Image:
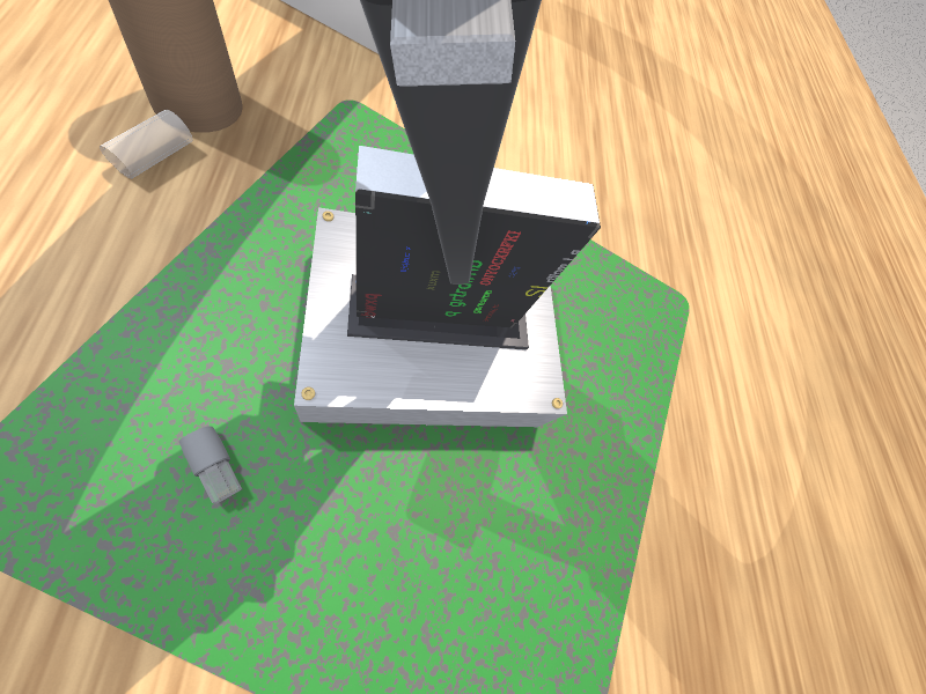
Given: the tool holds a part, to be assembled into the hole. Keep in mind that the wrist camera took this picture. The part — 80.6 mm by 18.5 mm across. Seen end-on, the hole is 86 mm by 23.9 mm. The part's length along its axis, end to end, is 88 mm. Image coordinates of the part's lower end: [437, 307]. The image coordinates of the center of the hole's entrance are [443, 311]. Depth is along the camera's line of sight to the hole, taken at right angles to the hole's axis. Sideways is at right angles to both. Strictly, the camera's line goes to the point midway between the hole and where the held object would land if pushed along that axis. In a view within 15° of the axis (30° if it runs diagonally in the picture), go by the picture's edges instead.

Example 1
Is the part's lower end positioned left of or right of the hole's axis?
Left
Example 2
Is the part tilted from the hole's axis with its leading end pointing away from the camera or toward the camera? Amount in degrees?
Away, 2 deg
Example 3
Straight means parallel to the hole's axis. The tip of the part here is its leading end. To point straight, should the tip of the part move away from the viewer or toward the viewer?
toward
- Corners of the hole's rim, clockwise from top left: [361, 283], [516, 300], [520, 338], [358, 325]
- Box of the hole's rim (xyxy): [358, 283, 520, 338]
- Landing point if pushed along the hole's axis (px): [435, 310]
